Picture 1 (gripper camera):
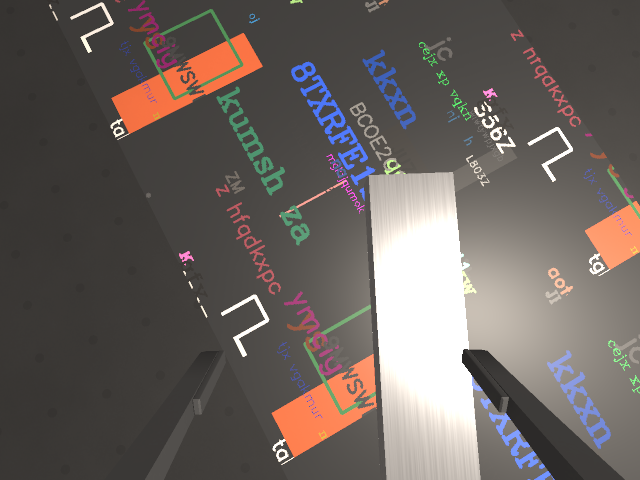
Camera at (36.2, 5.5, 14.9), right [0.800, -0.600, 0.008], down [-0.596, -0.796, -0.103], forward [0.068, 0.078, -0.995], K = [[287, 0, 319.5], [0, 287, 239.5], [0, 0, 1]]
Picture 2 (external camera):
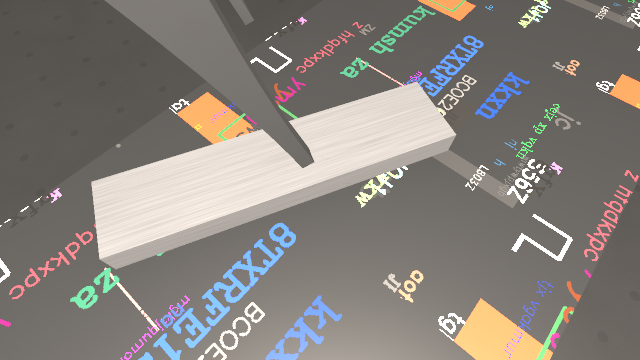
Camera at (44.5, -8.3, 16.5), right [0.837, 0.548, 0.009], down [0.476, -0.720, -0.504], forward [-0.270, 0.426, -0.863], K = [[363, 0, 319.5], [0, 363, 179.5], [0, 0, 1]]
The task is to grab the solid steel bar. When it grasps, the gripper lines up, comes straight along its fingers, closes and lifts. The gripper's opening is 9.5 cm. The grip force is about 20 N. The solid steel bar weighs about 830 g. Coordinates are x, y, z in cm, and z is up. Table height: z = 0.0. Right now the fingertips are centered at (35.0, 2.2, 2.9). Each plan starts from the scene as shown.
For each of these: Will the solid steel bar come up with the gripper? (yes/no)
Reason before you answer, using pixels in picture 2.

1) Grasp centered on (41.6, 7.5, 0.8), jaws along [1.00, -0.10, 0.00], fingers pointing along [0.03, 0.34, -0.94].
Open fingertips: (357, 60) and (499, 137)
Their height above the table: 0.8 cm
Way in: clear.
The fingers overlap it by 0.8 cm from their tips.
They meet a corner or a slope.
That's too steep for friction to hold.
Answer: no

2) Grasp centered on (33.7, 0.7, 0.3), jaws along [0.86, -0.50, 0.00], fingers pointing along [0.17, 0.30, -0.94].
Open fingertips: (218, 66) and (277, 184)
Their height above the table: 0.3 cm
Way in: a finger hits the solid steel bar at (263, 179).
Answer: no
